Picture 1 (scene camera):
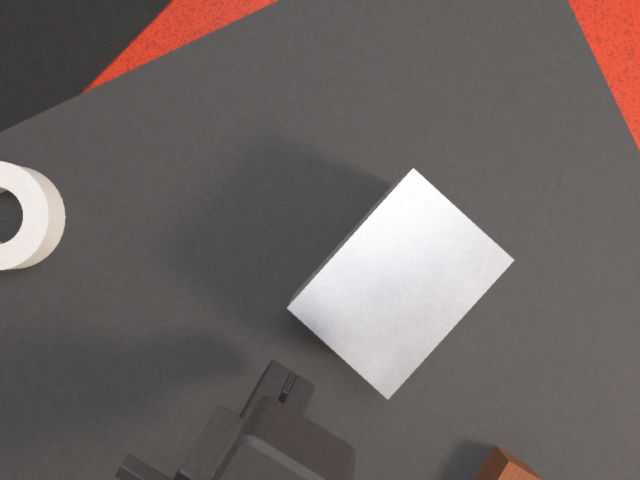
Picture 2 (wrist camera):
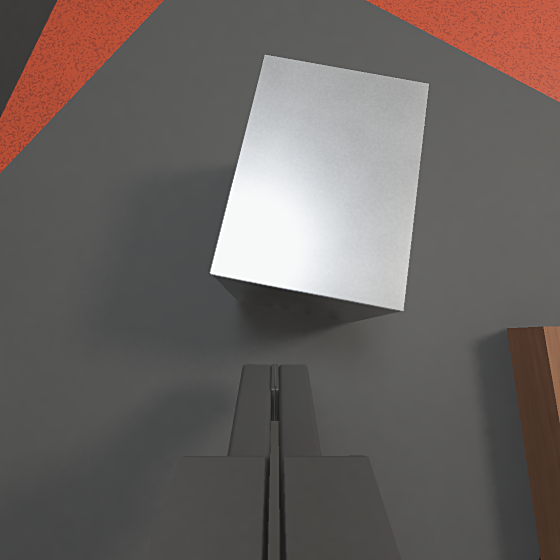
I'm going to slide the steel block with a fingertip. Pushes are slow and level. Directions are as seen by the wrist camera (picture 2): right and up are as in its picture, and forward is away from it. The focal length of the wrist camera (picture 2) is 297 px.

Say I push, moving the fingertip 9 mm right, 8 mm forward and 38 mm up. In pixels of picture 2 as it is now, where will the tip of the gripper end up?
(296, 284)

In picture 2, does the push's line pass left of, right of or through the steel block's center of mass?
Through it

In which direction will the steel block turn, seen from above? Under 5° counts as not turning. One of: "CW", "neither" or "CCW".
neither

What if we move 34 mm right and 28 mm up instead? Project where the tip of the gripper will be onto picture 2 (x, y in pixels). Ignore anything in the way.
(357, 309)

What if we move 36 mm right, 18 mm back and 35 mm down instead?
(377, 494)
